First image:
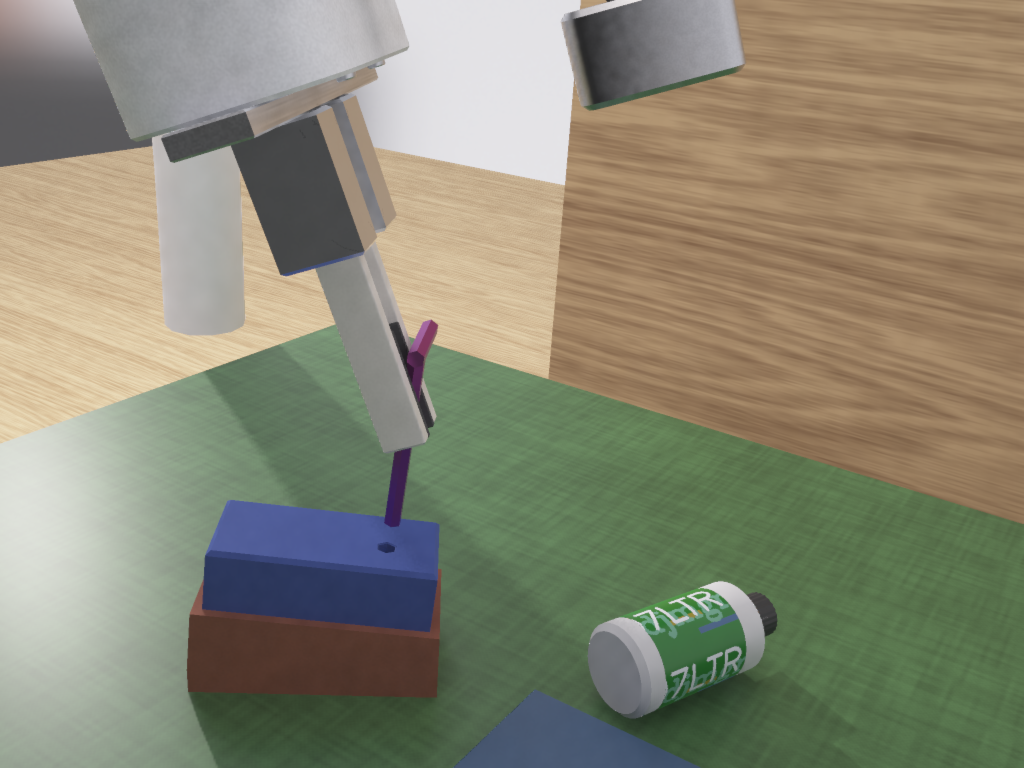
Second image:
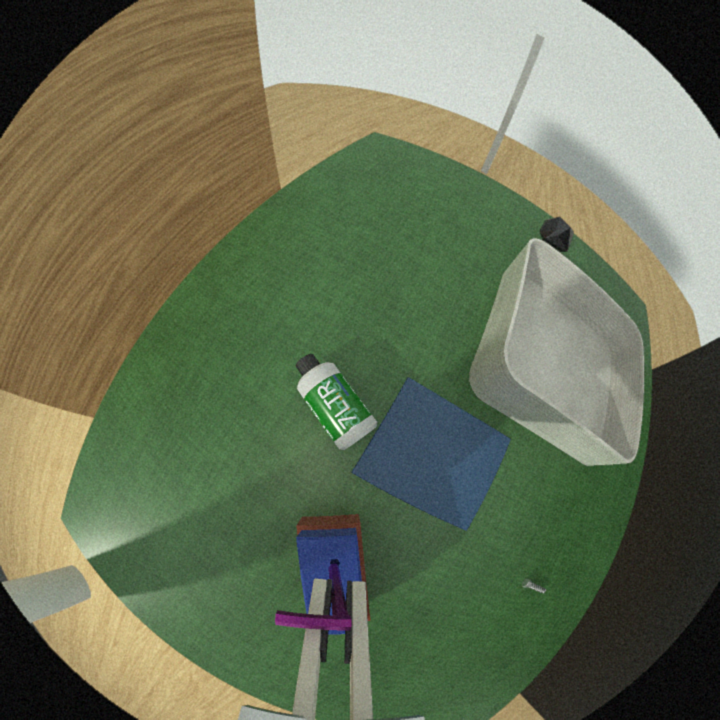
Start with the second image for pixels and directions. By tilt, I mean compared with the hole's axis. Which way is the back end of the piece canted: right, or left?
It's canted right.
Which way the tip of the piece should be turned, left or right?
It should be turned to the right.
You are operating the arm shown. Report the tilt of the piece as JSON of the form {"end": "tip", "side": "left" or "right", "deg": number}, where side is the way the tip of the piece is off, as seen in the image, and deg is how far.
{"end": "tip", "side": "left", "deg": 5}
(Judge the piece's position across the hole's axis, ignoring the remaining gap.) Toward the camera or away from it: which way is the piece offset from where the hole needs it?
Toward
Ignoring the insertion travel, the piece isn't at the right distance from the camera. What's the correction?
Move it farther from the camera.
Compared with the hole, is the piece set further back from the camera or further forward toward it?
Further forward
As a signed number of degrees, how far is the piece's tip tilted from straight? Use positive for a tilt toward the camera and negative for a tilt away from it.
-2°
